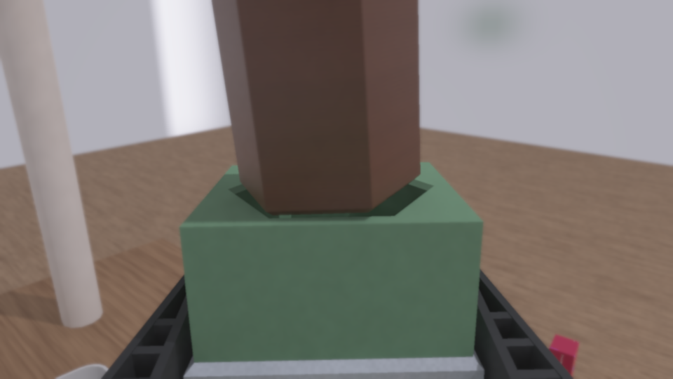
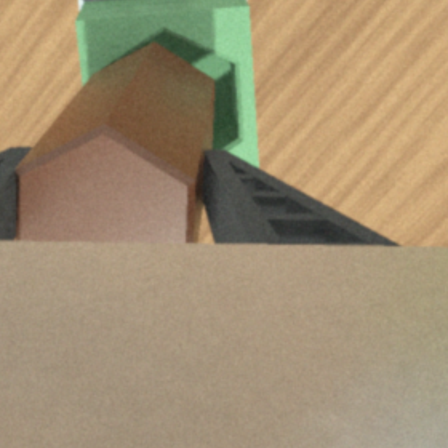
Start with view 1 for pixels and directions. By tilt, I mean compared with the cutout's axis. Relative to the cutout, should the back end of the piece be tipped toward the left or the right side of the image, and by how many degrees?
Toward the right side, 4 degrees
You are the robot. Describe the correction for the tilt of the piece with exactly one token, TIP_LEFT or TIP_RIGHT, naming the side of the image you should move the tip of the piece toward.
TIP_LEFT
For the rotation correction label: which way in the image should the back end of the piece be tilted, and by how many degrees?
Right, 4°
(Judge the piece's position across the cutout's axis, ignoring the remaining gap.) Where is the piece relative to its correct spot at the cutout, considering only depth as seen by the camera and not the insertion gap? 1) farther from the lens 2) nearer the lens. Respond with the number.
2
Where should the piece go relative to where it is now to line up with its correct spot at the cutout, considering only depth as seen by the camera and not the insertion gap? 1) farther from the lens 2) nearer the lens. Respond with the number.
1
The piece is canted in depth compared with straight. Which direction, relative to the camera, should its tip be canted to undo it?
Toward the camera
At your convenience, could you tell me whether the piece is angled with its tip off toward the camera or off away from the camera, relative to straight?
Away
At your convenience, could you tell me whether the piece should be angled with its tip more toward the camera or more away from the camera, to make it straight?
Toward
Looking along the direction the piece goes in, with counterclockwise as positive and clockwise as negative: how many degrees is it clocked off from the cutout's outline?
-6°
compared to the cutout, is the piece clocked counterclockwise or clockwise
clockwise
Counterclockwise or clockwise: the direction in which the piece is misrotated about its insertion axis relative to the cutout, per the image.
clockwise
